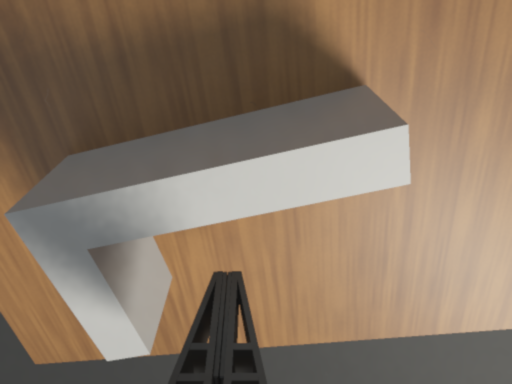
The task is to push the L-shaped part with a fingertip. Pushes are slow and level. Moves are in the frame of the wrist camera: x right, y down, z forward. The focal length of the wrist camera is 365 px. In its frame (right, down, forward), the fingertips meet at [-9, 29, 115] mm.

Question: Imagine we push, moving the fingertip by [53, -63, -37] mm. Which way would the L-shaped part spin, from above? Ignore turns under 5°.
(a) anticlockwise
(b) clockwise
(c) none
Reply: a
